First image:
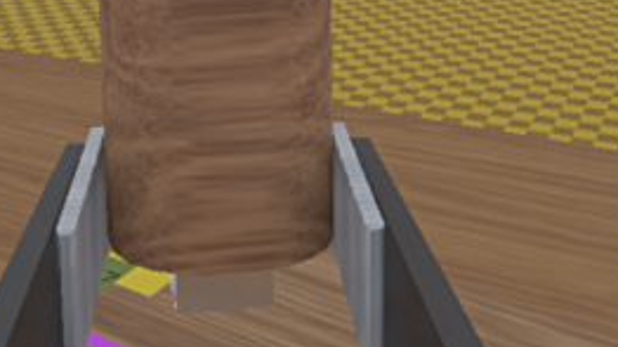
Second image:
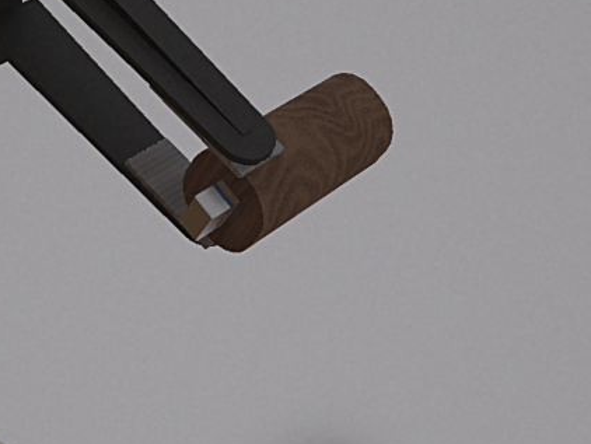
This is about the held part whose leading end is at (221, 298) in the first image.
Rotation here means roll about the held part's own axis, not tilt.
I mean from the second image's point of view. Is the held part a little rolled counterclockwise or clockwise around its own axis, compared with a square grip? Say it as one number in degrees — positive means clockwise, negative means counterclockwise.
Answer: 8.0
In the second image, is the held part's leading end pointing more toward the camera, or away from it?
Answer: toward
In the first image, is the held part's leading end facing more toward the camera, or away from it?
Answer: away
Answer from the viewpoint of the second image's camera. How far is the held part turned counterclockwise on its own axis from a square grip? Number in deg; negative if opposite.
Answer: -8.0
